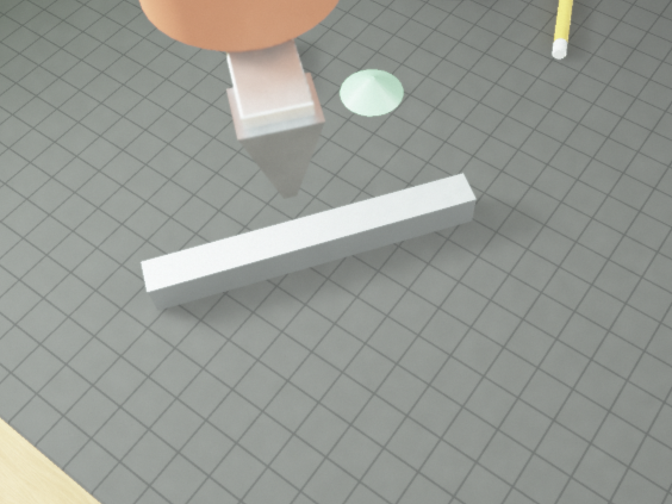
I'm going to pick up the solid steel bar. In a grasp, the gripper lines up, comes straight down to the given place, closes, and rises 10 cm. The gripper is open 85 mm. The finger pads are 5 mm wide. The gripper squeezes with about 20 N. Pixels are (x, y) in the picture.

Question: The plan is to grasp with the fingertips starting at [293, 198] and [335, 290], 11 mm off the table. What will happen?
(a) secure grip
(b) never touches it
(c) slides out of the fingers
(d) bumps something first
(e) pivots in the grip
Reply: a
